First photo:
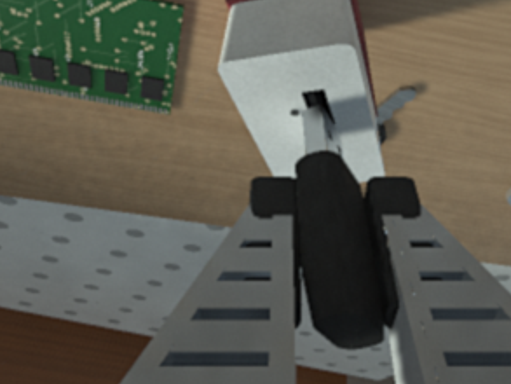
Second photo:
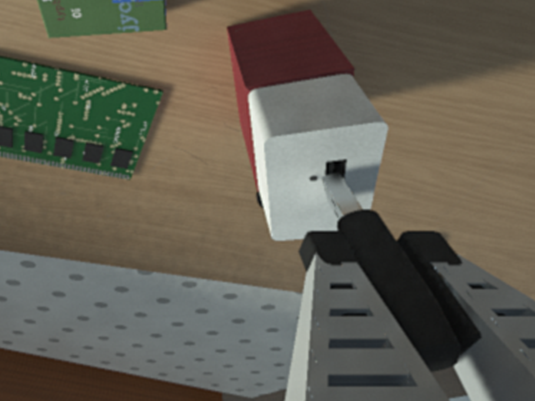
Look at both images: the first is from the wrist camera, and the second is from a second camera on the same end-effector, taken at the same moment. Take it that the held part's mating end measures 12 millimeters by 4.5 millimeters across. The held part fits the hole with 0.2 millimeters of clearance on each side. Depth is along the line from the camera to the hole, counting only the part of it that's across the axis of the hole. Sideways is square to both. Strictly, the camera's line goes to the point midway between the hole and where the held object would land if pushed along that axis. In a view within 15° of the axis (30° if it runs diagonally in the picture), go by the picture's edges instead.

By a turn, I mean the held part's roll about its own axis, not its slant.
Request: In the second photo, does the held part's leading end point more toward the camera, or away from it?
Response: away
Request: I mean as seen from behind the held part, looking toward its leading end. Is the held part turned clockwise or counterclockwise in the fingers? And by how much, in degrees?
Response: 25.1 deg counterclockwise
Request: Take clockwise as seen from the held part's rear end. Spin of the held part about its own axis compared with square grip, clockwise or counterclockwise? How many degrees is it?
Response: 25.1 deg counterclockwise
